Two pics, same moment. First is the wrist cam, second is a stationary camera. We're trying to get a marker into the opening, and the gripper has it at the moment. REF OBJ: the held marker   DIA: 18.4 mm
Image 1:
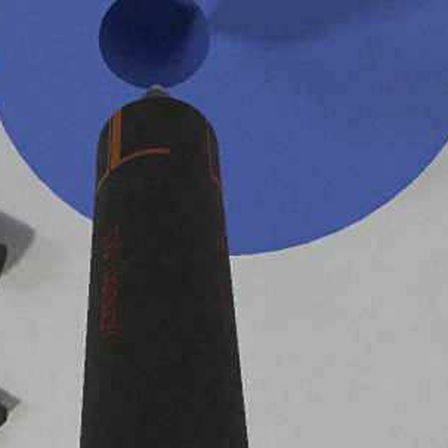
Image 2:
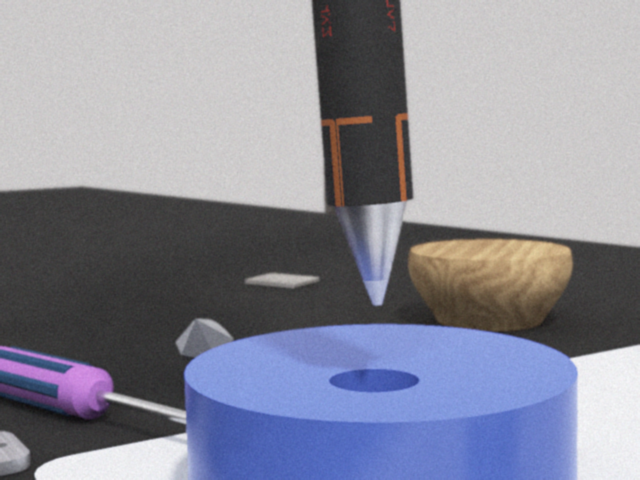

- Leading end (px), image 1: (156, 89)
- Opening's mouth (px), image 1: (154, 39)
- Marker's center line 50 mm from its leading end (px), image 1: (159, 249)
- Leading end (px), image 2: (377, 304)
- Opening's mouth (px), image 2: (374, 380)
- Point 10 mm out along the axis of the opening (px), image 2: (373, 334)
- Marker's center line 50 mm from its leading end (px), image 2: (360, 68)
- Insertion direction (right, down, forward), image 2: [0.02, 0.99, 0.11]
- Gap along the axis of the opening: 16.5 mm
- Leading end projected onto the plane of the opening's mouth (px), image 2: (378, 379)
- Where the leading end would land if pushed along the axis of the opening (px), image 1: (155, 44)

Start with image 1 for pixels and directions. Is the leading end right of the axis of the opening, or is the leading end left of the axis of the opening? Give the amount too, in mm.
Right, 0.1 mm

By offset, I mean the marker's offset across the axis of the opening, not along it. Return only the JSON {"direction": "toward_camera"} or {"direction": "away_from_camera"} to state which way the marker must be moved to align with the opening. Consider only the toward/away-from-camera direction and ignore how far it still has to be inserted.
{"direction": "toward_camera"}

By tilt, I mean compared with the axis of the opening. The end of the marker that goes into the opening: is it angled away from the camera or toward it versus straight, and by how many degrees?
Away from the camera, 3°

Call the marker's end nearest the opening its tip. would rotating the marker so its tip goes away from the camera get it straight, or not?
no

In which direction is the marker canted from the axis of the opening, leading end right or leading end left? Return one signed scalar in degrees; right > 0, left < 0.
0

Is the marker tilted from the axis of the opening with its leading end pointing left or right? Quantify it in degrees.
0°

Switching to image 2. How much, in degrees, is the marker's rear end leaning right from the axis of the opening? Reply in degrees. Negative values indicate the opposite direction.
-3
